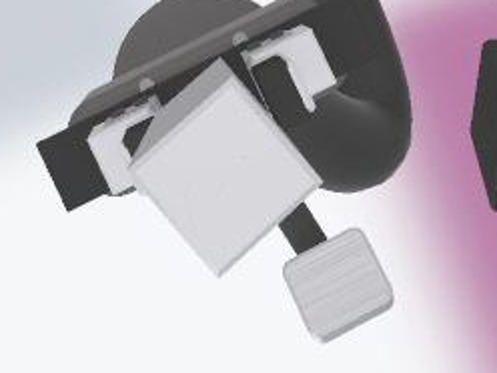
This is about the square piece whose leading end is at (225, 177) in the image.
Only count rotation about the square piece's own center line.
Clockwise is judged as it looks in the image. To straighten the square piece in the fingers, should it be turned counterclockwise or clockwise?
clockwise
